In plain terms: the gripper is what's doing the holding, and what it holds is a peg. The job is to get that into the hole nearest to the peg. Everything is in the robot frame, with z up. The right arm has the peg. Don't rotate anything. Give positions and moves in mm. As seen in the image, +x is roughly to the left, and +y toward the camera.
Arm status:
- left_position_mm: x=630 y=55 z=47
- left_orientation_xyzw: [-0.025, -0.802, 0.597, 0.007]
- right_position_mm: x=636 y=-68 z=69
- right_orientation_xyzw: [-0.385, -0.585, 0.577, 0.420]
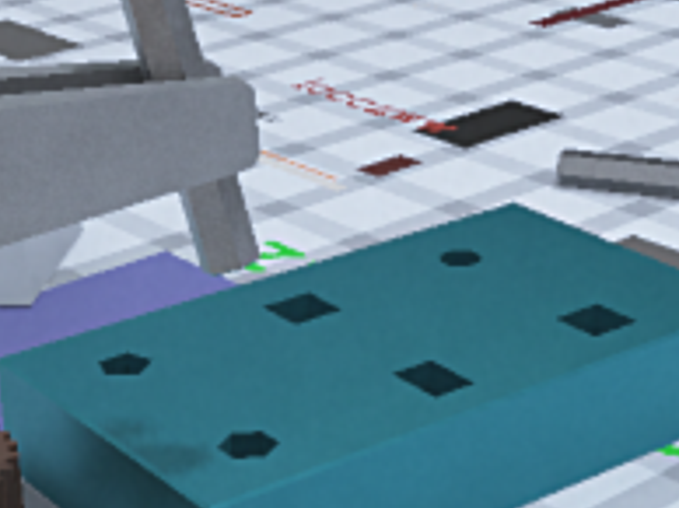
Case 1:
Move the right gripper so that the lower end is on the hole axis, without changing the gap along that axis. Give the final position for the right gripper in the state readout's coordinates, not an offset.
x=635 y=-69 z=69
